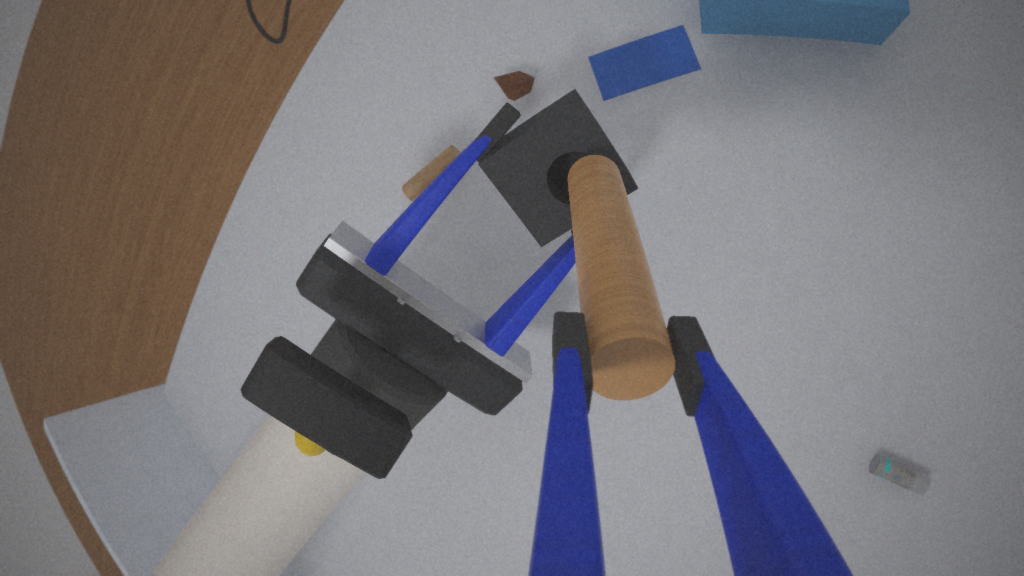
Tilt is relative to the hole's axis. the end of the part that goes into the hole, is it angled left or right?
right

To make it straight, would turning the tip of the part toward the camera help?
No

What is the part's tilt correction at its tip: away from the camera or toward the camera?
The tip needs 6° away from the camera.

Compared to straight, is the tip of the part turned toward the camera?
Yes

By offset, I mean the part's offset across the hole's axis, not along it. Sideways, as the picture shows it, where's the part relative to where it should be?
Too far right

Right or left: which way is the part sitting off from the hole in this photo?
right

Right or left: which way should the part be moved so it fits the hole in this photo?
left
